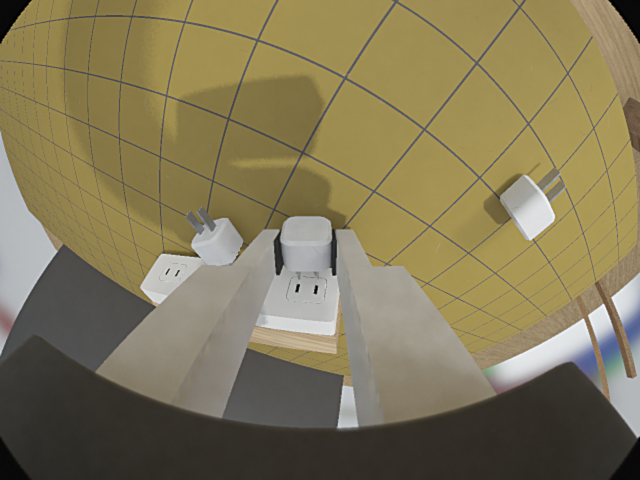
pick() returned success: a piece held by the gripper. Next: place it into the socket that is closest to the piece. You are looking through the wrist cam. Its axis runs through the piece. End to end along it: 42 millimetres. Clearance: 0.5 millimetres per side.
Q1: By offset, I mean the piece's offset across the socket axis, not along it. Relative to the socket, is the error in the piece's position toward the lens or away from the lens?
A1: Away from the lens

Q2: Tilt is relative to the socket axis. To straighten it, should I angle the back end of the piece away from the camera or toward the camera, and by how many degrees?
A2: Toward the camera, 3 degrees

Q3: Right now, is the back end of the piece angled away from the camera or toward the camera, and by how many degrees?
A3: Away from the camera, 3 degrees

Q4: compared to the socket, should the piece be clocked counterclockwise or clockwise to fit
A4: clockwise

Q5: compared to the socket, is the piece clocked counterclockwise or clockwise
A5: counterclockwise

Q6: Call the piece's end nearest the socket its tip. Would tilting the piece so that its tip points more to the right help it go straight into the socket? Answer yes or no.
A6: yes

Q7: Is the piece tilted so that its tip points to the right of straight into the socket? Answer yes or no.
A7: no

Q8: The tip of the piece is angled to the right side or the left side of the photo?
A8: It is angled to the left side.

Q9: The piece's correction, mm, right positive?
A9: -3.1 mm

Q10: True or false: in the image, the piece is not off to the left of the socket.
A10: True
